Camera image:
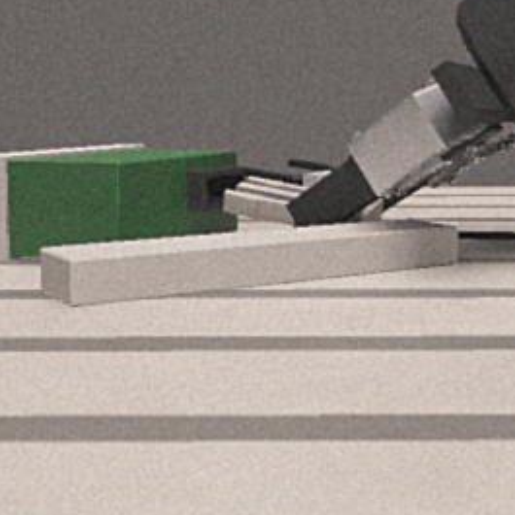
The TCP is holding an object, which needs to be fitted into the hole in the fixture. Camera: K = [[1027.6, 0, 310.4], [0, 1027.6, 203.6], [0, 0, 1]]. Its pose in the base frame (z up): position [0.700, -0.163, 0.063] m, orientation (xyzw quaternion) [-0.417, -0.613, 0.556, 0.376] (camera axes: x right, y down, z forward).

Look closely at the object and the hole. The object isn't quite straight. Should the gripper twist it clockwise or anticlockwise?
clockwise

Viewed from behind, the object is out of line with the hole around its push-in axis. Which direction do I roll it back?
Clockwise

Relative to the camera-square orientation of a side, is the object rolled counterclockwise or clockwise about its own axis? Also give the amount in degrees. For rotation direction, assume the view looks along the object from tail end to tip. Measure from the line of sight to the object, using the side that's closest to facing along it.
17° counterclockwise

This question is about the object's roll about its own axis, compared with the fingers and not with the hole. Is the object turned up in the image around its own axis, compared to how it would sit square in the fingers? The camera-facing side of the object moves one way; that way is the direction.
no

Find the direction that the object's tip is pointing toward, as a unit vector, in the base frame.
[0.07, -0.98, 0.16]

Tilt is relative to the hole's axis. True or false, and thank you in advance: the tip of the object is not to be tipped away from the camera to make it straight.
False

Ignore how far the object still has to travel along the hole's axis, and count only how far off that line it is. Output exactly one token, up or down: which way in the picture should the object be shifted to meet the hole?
up

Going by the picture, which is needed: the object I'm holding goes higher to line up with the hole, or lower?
higher

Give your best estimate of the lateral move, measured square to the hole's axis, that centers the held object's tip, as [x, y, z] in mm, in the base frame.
[2.2, 0.0, 2.3]

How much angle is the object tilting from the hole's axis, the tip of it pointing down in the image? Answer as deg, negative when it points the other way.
-9

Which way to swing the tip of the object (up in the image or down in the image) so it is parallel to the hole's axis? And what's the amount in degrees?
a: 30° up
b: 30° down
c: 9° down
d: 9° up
c

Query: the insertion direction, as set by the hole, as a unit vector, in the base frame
[0.00, -1.00, 0.00]

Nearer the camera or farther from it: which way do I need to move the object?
Nearer the camera.

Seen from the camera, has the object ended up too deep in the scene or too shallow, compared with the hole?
Too deep
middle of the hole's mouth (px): [225, 187]
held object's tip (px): [237, 193]
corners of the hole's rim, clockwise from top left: [207, 177], [242, 172], [243, 196], [207, 203]
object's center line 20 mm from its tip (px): [290, 204]
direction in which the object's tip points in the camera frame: [-0.94, -0.18, 0.28]
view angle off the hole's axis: 64°
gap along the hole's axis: 3.6 mm
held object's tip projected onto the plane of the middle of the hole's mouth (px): [228, 193]
